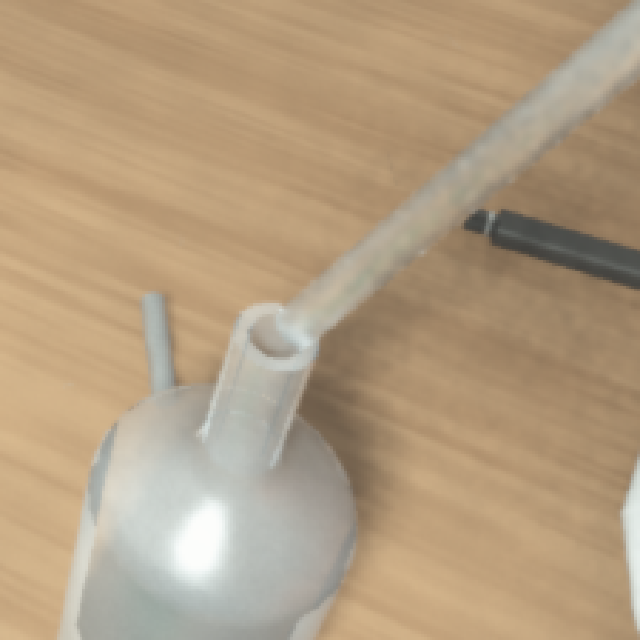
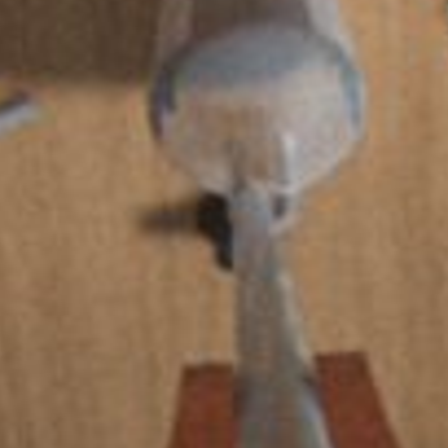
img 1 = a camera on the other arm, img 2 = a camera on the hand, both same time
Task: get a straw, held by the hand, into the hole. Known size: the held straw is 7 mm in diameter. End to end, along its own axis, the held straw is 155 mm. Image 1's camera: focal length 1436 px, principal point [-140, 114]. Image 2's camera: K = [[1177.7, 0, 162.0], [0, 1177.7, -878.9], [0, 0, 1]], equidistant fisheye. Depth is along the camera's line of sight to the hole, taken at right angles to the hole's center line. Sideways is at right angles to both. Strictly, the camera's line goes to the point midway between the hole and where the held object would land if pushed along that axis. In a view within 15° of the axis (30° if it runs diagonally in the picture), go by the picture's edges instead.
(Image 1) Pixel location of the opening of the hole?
[276, 336]
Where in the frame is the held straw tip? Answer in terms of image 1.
[296, 326]
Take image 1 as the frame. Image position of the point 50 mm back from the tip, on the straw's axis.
[488, 164]
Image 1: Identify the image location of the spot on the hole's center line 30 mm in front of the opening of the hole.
[317, 213]
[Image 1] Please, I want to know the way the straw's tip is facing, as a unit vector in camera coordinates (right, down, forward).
[-0.25, 0.54, 0.81]
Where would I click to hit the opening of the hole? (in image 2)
[264, 208]
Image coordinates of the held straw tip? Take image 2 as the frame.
[251, 203]
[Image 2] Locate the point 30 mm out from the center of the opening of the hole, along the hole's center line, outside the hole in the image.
[271, 285]
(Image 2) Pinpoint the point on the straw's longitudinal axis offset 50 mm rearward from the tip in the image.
[257, 256]
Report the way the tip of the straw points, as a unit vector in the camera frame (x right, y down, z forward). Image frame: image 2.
[0.05, 0.68, 0.74]
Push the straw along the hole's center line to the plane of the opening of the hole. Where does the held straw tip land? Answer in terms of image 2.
[251, 201]
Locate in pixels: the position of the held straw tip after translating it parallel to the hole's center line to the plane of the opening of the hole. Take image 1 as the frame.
[294, 331]
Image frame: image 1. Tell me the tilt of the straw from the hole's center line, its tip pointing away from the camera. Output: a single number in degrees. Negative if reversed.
+2
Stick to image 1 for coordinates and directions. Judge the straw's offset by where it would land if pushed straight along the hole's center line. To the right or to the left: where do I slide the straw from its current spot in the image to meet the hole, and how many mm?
To the left, 2 mm
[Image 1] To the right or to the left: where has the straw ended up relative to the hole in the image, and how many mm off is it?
To the right, 2 mm
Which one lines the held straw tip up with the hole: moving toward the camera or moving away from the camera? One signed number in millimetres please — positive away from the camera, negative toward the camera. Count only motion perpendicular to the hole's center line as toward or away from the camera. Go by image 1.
-2
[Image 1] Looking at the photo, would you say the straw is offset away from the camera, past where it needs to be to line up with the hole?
Yes
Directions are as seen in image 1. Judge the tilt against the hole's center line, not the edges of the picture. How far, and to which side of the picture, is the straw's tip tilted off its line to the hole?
18° to the left
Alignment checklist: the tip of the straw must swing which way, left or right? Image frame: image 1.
right
